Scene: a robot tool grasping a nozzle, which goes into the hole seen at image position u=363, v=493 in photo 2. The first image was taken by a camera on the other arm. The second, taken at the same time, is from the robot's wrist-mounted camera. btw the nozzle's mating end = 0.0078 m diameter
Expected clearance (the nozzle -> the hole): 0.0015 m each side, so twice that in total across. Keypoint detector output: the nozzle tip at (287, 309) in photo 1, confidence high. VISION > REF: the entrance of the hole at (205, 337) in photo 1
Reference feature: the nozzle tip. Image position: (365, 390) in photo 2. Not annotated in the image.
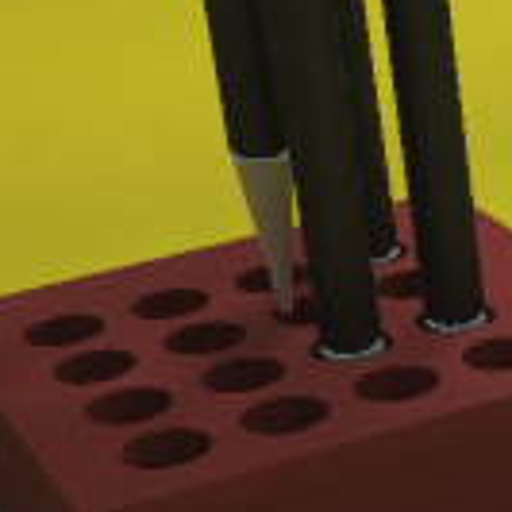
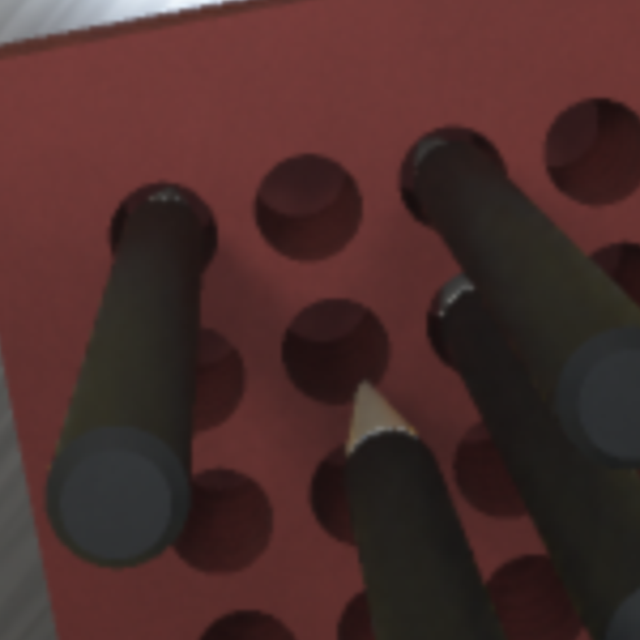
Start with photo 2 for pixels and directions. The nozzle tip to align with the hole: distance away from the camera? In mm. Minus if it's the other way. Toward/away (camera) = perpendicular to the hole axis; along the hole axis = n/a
11
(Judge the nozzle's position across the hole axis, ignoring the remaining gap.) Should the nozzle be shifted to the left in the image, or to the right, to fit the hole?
It should be shifted to the left.
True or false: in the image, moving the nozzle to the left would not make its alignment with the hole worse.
True
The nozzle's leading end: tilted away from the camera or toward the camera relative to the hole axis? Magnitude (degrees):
0°
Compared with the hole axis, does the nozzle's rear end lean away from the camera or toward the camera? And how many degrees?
0°
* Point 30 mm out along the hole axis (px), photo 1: (163, 116)
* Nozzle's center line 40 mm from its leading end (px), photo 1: (239, 9)
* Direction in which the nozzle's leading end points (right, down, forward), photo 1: [0.04, 0.88, 0.46]
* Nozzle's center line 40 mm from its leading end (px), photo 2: (418, 570)
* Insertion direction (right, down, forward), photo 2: [0.00, -0.04, 1.00]
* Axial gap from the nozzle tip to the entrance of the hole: 2 mm
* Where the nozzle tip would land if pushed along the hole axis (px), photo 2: (363, 384)
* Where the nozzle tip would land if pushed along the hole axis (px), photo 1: (289, 322)
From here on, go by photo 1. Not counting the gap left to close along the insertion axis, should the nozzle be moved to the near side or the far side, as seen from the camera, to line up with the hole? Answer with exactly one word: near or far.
near
